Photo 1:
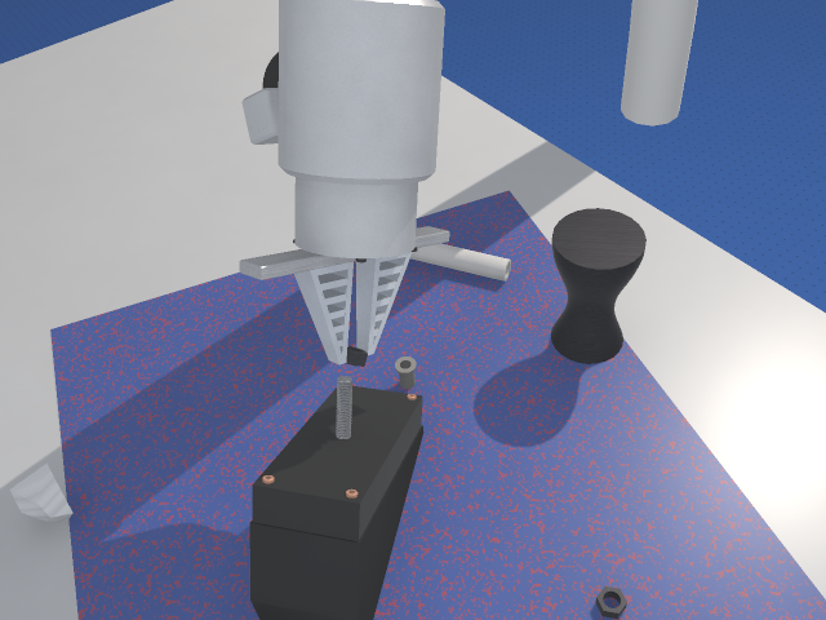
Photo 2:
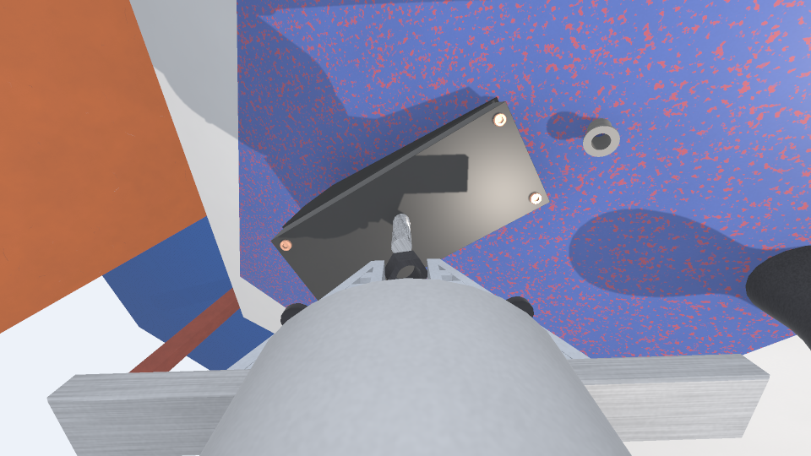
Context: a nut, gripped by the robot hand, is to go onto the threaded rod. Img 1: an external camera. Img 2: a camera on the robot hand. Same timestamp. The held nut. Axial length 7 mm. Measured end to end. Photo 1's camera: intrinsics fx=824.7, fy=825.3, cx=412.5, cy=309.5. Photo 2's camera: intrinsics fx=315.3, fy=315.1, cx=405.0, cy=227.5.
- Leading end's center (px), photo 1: (350, 362)
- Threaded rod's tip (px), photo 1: (344, 378)
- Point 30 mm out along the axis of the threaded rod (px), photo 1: (346, 322)
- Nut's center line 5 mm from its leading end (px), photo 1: (353, 352)
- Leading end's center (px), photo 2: (402, 267)
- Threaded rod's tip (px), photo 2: (401, 247)
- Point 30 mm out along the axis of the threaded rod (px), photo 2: (401, 288)
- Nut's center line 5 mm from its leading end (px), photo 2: (407, 274)
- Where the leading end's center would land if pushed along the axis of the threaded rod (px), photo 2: (402, 256)
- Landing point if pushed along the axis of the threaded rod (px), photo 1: (350, 380)
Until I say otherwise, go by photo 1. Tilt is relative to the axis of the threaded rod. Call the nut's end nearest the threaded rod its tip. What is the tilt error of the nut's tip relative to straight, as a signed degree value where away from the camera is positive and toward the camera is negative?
-10.0°
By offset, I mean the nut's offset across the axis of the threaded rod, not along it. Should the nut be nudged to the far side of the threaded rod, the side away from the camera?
Yes
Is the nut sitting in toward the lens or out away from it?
in
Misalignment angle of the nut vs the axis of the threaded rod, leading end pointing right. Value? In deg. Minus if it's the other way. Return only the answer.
-13.7
